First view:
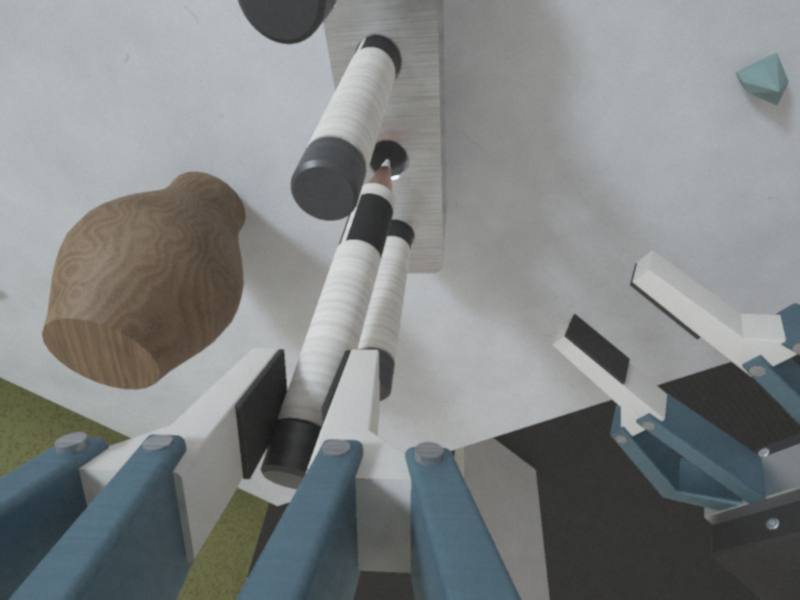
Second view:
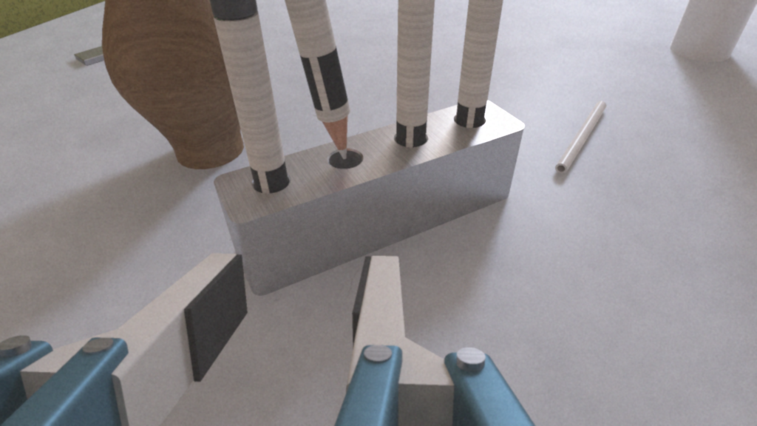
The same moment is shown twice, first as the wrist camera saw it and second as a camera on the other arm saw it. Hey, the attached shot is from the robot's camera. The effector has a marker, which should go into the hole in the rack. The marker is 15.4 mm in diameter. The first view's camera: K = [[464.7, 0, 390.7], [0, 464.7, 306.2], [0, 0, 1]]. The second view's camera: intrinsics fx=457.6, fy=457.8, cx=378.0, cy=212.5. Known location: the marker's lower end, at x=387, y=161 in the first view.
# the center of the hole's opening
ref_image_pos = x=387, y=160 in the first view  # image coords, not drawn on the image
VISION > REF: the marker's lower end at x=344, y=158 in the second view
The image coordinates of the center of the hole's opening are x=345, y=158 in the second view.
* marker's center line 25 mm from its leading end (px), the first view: x=375, y=201
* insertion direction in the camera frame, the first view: [0.11, -0.71, 0.70]
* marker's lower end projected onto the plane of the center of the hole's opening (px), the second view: x=344, y=158
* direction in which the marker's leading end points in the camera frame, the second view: [0.16, 0.75, 0.64]
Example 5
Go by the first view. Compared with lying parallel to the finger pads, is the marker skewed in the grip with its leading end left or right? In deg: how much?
8° right
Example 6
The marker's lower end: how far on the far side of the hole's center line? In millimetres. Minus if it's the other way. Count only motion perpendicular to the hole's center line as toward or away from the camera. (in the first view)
0
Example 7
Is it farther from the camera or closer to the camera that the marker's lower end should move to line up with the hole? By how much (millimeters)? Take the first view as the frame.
0 mm
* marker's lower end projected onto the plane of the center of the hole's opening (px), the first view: x=387, y=160
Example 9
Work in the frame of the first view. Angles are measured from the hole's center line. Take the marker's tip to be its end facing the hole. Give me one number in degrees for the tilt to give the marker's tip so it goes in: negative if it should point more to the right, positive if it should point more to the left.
+2°
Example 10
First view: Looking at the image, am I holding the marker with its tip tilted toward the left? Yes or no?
No
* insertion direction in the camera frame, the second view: [0.01, 0.75, 0.66]
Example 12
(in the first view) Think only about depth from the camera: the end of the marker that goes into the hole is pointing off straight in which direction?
Toward the camera
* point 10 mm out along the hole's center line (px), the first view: x=384, y=172
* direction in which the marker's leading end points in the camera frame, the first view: [0.18, -0.79, 0.59]
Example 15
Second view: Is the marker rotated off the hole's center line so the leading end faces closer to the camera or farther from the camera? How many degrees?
1° closer
